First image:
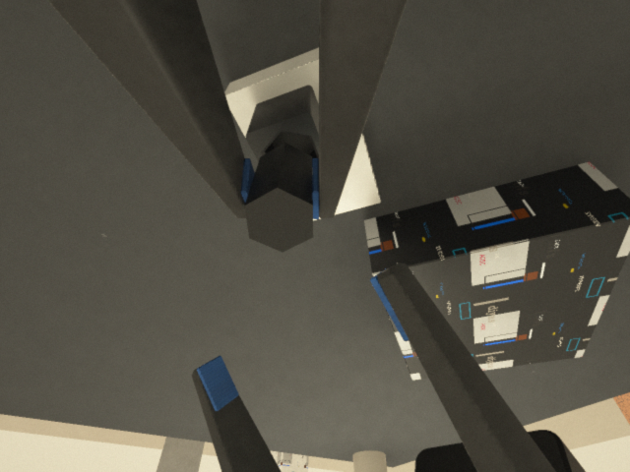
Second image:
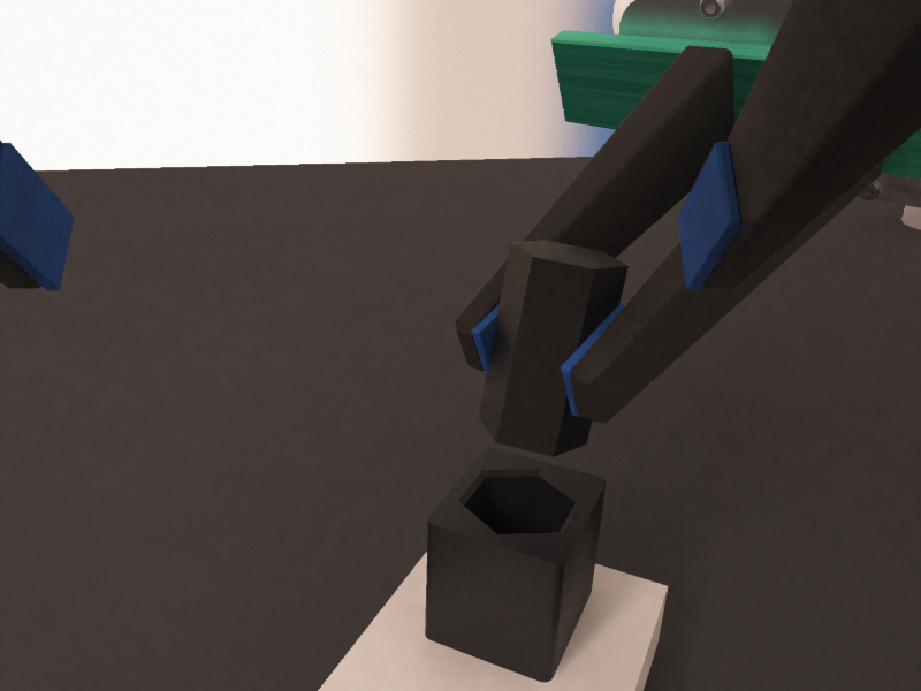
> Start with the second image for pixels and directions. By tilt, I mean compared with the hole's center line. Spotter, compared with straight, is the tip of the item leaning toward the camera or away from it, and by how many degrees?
Toward the camera, 6°

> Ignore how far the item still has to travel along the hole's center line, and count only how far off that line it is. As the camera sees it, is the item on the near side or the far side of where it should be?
the far side

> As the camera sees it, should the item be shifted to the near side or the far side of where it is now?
the near side

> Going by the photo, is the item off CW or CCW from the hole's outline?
It's off 19° CW.

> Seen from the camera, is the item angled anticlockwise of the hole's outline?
No

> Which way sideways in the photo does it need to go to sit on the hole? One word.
left

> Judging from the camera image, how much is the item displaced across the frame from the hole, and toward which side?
0.9 mm toward the right

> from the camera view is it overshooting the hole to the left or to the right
to the right

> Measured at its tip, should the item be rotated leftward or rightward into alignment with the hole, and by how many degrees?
Rightward, 6°

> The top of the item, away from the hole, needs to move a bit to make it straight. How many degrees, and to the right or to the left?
6° to the left

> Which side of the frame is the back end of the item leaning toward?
Right
